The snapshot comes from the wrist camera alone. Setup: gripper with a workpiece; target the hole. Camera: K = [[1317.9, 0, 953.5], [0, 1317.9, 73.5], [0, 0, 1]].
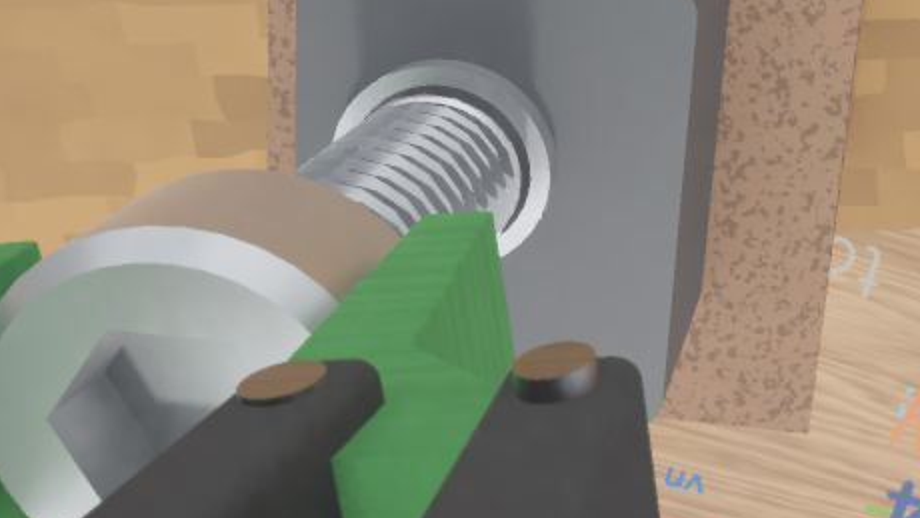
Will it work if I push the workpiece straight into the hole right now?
Yes. It's lined up and straight, so slide it straight in.
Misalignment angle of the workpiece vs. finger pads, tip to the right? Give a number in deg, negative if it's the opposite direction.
0.4
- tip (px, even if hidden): x=438, y=173
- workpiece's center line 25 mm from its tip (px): x=350, y=258
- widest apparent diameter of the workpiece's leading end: 162 px
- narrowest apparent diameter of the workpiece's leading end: 143 px
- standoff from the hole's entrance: 1.2 mm
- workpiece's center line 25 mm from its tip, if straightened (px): x=351, y=258
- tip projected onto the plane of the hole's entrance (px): x=441, y=169
